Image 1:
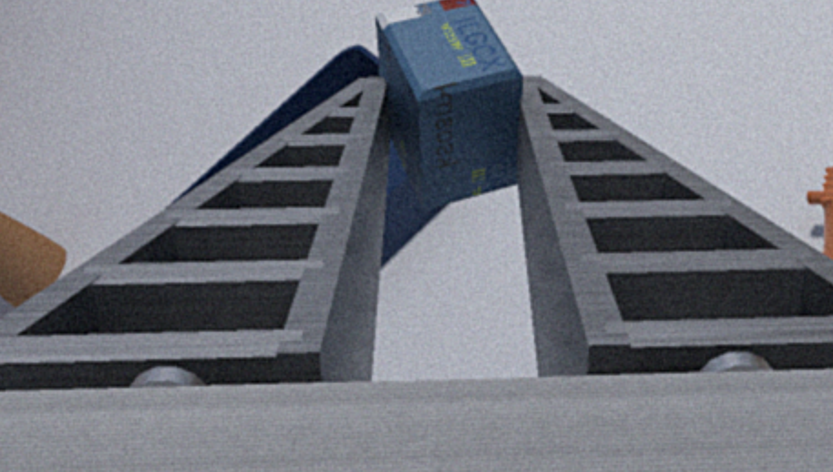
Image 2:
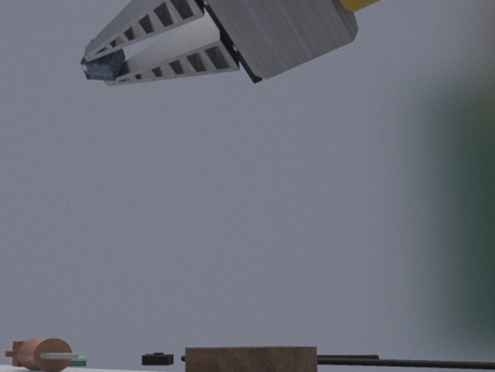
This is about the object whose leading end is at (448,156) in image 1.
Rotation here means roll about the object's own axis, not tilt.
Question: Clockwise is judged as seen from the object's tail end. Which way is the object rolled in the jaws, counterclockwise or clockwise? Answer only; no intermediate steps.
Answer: counterclockwise
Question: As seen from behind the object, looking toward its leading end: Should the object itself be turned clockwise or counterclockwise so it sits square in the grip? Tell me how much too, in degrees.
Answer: 19 degrees clockwise
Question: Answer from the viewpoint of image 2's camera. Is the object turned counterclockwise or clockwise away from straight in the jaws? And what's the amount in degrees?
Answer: 19 degrees clockwise
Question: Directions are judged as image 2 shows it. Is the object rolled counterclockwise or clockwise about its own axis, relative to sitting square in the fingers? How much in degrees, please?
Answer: 19 degrees clockwise
